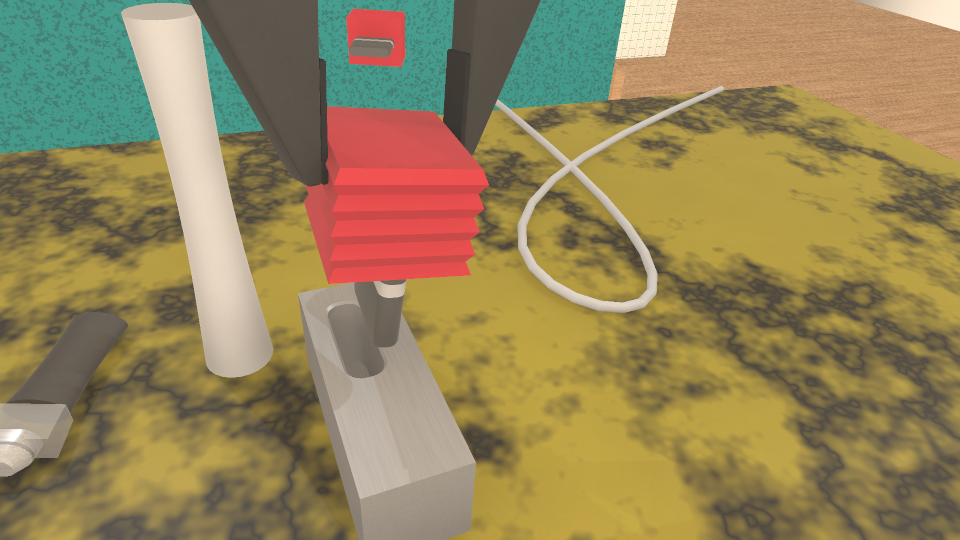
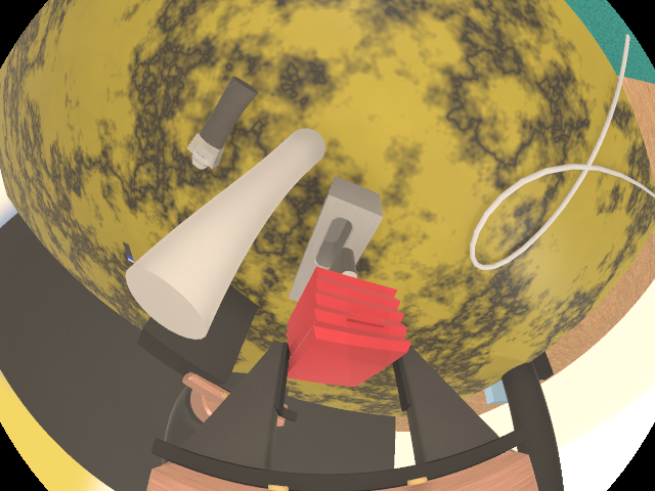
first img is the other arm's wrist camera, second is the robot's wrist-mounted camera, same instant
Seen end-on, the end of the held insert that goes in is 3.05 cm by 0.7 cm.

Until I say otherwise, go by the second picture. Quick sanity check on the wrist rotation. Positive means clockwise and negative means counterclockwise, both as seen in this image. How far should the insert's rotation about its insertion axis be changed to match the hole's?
-2°

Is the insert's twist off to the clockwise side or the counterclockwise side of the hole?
clockwise

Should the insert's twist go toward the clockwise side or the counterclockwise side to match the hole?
counterclockwise

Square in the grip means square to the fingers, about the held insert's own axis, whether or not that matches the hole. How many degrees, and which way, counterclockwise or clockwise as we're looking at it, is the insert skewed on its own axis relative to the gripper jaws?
22 degrees clockwise

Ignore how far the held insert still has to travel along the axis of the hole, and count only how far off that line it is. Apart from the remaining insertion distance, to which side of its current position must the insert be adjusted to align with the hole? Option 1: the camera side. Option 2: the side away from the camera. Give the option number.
1

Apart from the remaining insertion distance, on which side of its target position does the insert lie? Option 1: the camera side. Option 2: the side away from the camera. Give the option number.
2

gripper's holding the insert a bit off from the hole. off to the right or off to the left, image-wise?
to the right

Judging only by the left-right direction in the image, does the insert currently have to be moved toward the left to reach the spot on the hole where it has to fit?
Yes

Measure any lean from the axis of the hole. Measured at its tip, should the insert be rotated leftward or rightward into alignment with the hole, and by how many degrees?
Rightward, 8°

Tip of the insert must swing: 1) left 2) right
2

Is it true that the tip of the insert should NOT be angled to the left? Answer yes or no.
yes
